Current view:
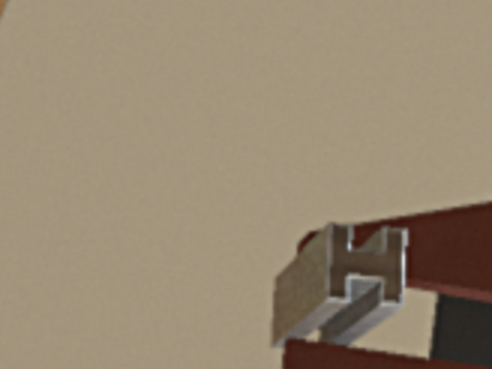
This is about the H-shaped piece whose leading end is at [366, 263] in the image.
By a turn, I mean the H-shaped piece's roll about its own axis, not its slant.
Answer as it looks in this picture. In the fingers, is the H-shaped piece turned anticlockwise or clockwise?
anticlockwise
